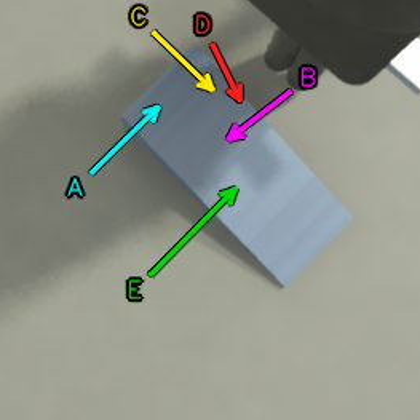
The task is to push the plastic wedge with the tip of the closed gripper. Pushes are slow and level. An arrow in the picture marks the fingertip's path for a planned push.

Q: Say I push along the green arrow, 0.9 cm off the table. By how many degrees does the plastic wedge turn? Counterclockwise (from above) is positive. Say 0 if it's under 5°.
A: 21
